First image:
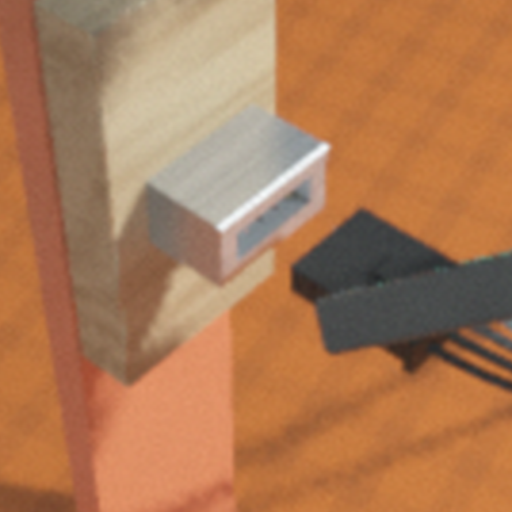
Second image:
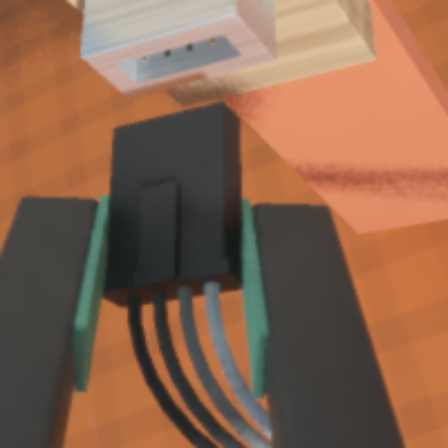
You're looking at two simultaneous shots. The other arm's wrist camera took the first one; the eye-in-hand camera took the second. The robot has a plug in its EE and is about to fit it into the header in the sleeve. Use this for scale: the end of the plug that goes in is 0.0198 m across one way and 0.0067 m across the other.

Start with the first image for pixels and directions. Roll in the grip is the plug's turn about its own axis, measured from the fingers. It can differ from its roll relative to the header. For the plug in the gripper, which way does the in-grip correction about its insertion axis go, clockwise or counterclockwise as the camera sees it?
clockwise

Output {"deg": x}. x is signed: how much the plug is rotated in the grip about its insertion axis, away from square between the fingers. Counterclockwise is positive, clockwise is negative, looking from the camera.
{"deg": 29}

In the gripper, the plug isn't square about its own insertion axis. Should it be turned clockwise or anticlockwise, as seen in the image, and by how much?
clockwise, 29°
